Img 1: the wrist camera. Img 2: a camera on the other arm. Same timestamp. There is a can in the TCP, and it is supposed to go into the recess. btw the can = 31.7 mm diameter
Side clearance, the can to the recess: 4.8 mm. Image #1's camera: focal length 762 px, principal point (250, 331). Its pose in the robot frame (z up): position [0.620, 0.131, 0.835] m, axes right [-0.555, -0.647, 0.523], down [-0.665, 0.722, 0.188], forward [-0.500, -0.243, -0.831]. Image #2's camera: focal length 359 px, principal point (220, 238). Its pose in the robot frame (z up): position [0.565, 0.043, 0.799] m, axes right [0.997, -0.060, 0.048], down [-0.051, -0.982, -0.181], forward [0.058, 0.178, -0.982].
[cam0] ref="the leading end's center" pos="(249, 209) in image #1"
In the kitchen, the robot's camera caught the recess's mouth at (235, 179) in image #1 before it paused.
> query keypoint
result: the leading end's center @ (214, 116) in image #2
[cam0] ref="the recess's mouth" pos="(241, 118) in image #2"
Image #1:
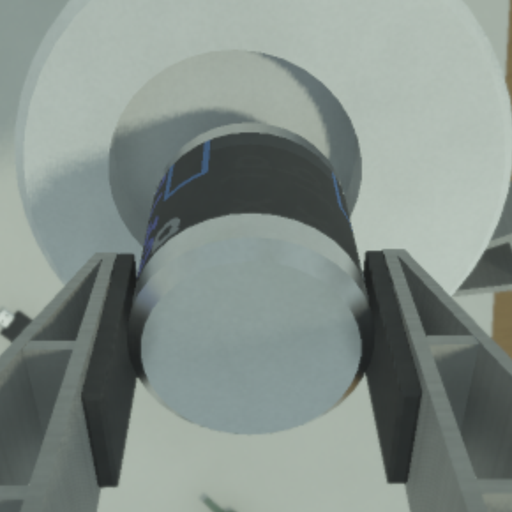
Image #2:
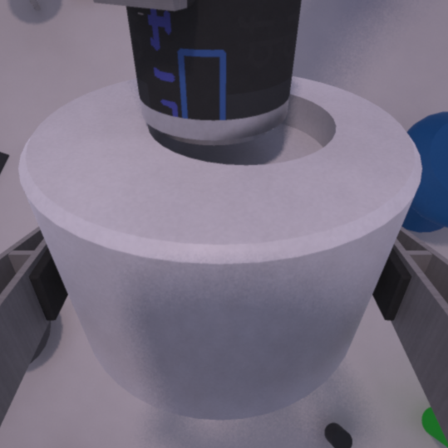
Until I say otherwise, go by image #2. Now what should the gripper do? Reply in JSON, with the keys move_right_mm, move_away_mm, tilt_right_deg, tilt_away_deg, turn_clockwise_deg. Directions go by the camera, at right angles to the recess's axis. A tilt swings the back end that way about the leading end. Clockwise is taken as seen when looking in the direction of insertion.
{"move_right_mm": 5.9, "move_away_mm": -0.6, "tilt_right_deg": 0, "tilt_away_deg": 0, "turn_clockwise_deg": 0}
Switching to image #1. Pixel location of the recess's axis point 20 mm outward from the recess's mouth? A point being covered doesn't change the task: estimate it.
(233, 240)
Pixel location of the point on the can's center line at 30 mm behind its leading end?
(250, 312)
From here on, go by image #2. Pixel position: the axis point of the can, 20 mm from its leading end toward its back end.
(213, 13)
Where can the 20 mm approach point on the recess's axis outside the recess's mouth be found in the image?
(245, 14)
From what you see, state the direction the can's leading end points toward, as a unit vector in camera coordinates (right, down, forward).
[0.00, 0.75, 0.66]
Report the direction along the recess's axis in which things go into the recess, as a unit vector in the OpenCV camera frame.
[0.00, 0.75, 0.66]
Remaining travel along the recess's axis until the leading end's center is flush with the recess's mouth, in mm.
0.2 mm
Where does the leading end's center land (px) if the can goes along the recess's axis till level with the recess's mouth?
(214, 117)
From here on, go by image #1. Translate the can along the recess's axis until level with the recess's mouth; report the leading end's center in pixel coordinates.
(249, 209)
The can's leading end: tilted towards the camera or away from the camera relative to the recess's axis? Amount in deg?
0°
